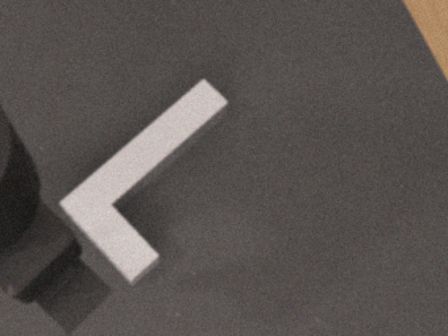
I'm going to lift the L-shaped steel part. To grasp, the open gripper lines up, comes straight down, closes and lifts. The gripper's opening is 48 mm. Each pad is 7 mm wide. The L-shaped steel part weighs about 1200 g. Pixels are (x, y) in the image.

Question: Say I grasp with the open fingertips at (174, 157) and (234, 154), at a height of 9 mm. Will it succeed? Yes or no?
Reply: No
